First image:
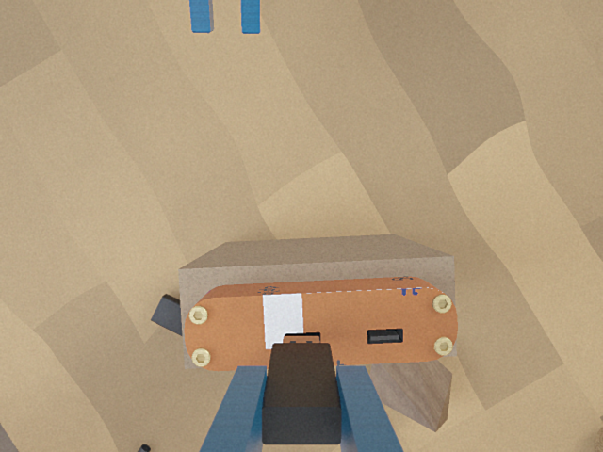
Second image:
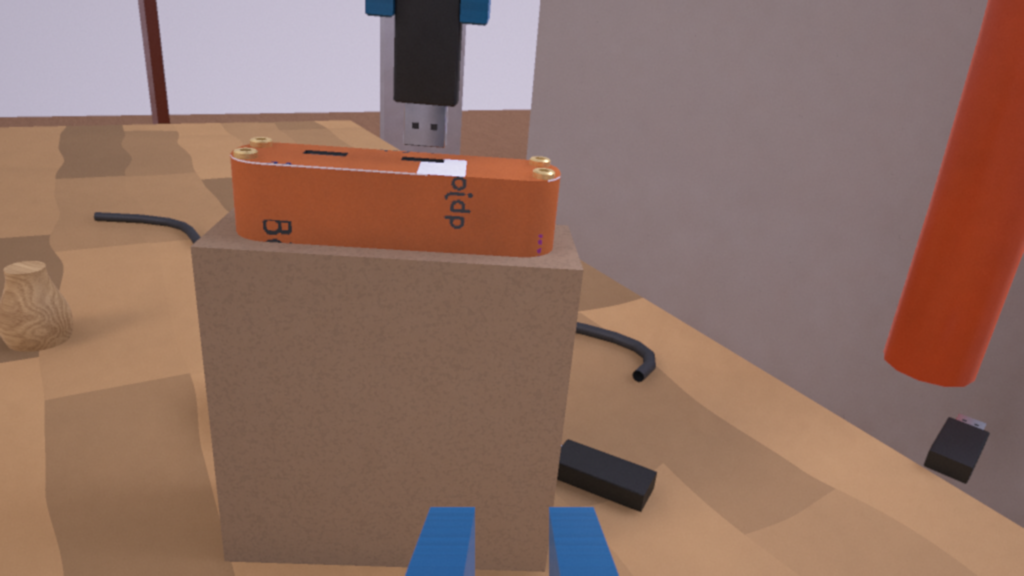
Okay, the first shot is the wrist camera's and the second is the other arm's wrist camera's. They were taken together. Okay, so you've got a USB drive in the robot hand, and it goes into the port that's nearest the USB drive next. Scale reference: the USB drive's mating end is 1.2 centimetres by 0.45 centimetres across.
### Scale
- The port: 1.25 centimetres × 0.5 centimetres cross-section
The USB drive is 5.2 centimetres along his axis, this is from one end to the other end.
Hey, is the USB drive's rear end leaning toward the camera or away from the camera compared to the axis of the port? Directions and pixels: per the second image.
away
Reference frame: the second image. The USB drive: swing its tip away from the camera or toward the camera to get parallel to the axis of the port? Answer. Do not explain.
away
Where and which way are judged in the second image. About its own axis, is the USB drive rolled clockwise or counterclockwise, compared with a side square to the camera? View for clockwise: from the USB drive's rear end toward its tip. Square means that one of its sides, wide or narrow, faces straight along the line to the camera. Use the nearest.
clockwise
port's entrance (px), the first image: [302, 340]
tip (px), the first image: [301, 342]
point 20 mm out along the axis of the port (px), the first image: [302, 360]
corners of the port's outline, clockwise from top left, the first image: [284, 333], [320, 331], [321, 346], [284, 348]
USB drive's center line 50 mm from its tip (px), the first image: [301, 421]
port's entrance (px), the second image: [423, 159]
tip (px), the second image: [425, 145]
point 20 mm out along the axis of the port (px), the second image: [425, 90]
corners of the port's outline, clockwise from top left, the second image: [402, 156], [444, 159], [443, 163], [400, 160]
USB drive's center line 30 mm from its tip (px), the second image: [428, 36]
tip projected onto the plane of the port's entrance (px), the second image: [424, 160]
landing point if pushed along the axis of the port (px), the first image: [301, 338]
